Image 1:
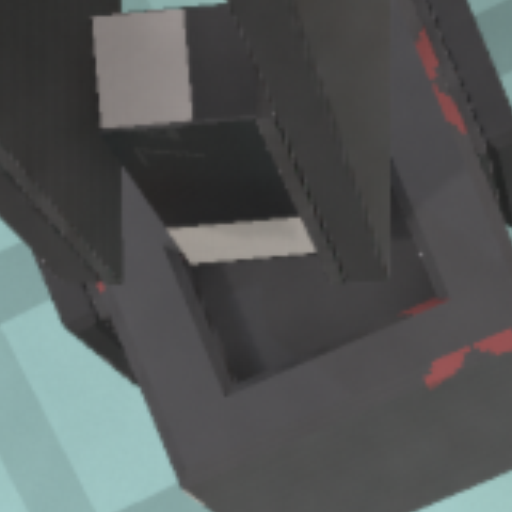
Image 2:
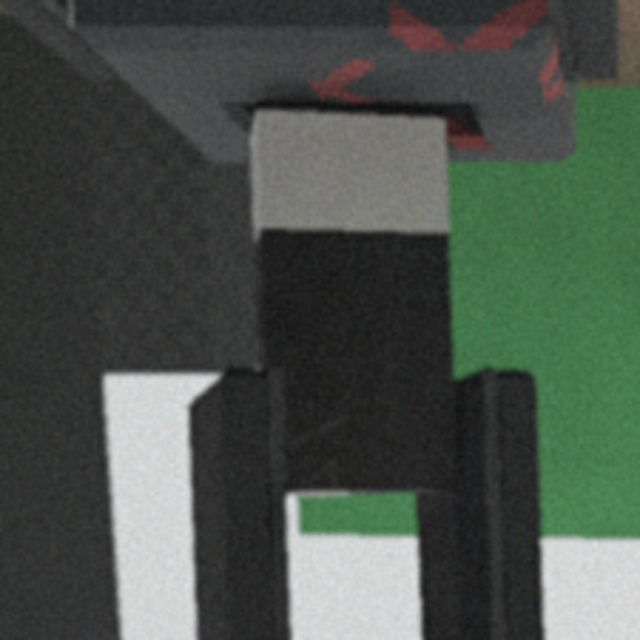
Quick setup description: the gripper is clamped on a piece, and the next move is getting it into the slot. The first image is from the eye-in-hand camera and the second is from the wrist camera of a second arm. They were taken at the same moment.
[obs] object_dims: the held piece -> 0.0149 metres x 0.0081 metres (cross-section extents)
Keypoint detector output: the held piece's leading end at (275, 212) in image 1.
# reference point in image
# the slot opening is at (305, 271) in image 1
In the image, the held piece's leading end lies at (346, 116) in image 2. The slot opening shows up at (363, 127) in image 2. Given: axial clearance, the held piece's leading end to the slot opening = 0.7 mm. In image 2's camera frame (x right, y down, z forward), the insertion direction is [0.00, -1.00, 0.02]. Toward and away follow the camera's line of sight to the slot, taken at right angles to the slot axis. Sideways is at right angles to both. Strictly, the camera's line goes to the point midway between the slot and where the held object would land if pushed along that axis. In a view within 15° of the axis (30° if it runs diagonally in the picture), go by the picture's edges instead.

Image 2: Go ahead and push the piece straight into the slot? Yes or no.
No. Swing the piece's back end 2.2° to the left, pivoting on its tip. Twist it 17.7° anticlockwise, as seen from its back end. Move the piece 5 mm away from the viewer. Then guide it straight in.
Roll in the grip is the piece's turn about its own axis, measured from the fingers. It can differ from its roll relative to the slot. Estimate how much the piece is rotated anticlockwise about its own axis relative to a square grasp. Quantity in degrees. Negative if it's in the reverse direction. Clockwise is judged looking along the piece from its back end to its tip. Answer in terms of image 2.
4.8
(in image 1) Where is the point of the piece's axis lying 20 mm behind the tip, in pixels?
(230, 123)
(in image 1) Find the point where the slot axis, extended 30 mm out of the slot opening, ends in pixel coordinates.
(223, 139)
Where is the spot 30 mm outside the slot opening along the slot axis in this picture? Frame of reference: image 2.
(362, 477)
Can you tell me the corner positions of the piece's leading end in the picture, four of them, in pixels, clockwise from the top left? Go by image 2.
(256, 98), (444, 108), (428, 133), (250, 125)
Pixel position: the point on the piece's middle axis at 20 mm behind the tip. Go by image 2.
(355, 360)
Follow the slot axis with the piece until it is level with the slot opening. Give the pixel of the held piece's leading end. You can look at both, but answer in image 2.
(346, 108)
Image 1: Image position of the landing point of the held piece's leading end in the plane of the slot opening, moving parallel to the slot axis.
(276, 214)
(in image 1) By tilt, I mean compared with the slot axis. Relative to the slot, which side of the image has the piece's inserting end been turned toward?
Left
